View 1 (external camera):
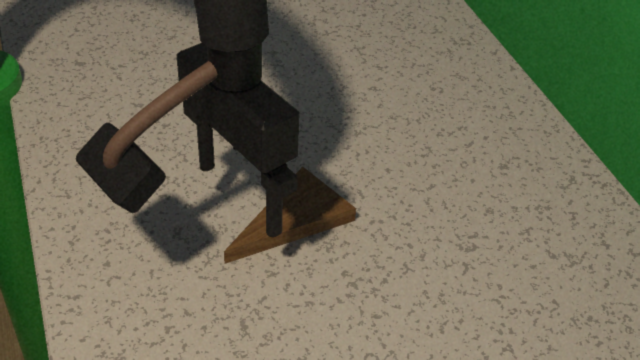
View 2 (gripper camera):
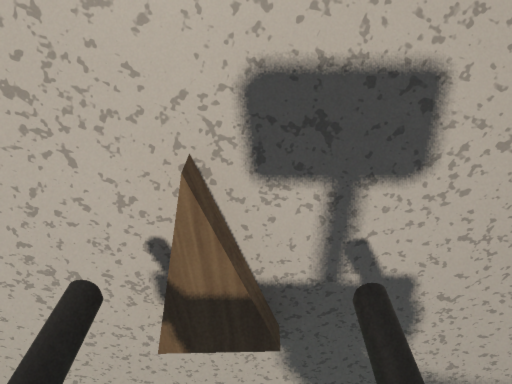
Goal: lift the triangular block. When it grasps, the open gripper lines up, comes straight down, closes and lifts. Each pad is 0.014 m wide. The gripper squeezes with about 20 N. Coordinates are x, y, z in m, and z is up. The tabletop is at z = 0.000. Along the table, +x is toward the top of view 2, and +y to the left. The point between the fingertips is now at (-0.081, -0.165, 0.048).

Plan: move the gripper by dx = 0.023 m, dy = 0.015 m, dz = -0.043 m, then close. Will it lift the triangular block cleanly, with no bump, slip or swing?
Yes.

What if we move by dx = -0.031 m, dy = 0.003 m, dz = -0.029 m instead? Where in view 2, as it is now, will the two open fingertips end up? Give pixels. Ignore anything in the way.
(137, 285) and (320, 287)

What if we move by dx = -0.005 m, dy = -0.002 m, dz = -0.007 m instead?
(118, 285) and (351, 287)

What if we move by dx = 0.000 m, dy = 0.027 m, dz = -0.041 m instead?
(80, 219) and (272, 221)

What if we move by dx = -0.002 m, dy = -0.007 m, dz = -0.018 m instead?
(140, 258) and (359, 260)

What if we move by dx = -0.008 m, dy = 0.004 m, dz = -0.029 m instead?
(125, 250) and (325, 252)

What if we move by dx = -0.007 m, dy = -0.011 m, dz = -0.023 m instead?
(155, 258) and (363, 260)

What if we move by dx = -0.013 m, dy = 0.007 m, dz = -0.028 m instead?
(120, 260) and (316, 262)
